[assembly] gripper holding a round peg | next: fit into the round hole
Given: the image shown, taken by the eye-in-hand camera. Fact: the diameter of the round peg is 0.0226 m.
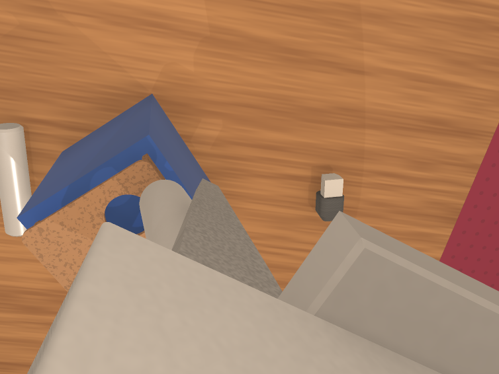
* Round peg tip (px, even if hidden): (163, 202)
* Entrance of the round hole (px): (128, 216)
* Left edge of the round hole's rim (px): (104, 215)
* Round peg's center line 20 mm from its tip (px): (168, 214)
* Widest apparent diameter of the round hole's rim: 49 px
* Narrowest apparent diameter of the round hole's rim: 43 px
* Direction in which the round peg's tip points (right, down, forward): [-0.16, -0.17, 0.97]
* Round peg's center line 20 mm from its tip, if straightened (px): (164, 222)
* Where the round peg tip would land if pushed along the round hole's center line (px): (163, 195)
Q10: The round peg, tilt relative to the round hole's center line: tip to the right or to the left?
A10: Left
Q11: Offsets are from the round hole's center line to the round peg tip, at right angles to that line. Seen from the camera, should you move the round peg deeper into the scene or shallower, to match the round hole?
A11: Deeper
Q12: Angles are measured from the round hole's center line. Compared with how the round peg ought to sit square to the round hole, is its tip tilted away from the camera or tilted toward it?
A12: Away from the camera
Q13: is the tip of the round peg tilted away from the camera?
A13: yes
